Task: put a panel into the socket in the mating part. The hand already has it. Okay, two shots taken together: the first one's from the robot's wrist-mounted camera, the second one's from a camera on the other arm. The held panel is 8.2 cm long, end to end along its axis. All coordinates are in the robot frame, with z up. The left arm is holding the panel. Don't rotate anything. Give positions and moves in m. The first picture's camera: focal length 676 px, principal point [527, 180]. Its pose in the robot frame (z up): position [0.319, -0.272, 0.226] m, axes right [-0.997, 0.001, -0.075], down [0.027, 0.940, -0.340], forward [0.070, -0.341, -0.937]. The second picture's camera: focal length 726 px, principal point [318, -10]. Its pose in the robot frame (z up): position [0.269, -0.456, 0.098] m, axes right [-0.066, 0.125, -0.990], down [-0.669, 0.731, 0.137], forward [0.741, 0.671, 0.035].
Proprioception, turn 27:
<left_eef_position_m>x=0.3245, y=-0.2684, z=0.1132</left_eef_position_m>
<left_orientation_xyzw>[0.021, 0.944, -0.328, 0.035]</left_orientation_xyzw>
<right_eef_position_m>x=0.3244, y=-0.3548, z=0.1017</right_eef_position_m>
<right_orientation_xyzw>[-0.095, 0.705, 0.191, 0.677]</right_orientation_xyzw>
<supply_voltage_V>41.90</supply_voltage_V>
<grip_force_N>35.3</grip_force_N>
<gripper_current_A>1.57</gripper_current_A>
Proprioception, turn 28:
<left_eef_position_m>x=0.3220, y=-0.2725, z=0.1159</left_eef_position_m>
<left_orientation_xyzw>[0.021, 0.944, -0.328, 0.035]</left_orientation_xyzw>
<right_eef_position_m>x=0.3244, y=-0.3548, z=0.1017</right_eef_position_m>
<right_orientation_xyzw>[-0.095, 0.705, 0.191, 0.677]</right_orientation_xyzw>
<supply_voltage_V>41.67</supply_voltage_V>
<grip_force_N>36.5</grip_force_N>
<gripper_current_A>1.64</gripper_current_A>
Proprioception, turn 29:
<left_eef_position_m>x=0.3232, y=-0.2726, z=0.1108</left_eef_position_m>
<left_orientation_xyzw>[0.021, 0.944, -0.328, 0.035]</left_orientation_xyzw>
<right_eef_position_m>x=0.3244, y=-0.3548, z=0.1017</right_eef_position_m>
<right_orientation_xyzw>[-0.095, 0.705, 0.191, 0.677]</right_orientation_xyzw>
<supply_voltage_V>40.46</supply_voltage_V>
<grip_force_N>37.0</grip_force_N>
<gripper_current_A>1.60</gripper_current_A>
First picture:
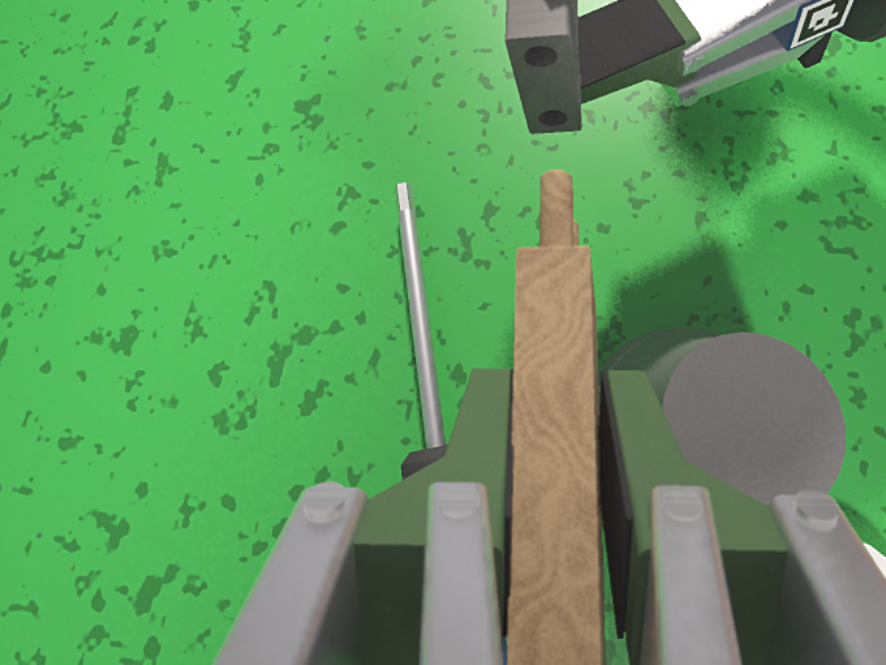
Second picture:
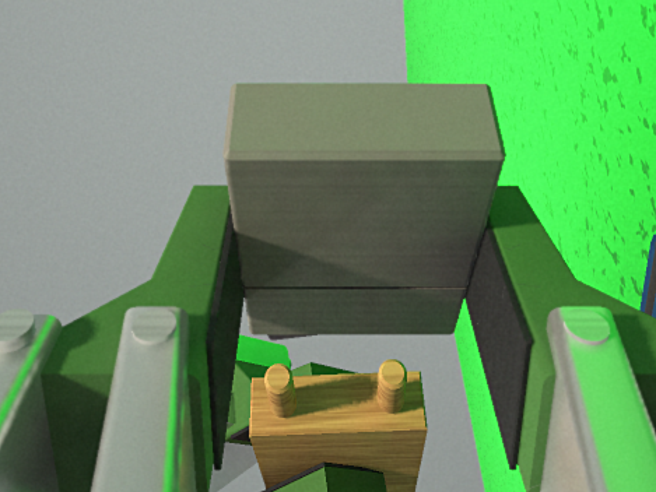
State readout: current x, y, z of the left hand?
x=0.3232, y=-0.2726, z=0.1108
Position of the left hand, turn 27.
x=0.3245, y=-0.2684, z=0.1132
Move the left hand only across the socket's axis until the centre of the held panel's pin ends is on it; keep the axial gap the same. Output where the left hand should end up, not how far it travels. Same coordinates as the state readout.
x=0.3257, y=-0.2723, z=0.1084
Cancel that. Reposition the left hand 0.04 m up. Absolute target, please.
x=0.3232, y=-0.2726, z=0.1508
